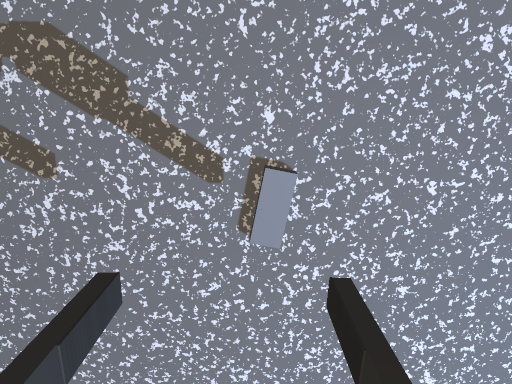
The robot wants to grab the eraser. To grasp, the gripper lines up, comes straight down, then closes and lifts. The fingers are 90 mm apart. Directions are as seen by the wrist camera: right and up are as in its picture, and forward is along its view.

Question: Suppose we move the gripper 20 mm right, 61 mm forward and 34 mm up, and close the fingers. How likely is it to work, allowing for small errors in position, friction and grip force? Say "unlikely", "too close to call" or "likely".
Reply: likely

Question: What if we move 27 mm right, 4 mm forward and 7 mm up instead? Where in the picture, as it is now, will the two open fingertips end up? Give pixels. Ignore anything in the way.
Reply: [185, 268] and [385, 273]
